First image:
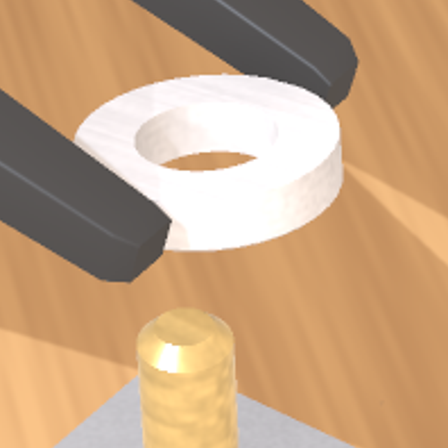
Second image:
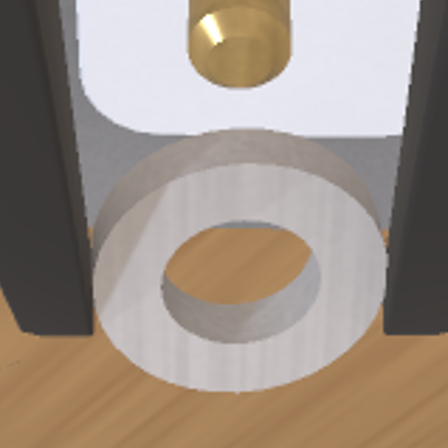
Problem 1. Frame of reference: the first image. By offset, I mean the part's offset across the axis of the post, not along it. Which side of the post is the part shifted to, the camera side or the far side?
The camera side, 3 mm.
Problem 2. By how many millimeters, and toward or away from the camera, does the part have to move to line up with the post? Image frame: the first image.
3 mm away from the camera.
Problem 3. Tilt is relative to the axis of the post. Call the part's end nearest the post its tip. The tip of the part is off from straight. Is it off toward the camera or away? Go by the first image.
toward
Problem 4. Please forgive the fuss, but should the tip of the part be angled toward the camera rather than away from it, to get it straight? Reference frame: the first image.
No
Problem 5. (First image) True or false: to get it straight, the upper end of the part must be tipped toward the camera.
True
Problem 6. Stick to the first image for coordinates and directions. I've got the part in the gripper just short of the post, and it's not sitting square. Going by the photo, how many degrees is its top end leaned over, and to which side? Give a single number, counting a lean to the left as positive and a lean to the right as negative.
2°
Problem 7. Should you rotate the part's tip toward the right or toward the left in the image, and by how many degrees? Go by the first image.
Toward the left, 2°
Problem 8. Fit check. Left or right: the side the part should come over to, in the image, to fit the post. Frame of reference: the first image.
Left
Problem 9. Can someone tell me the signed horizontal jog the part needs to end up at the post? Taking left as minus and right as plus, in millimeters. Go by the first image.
-3 mm
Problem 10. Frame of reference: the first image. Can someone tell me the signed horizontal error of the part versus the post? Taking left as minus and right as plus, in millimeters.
+3 mm
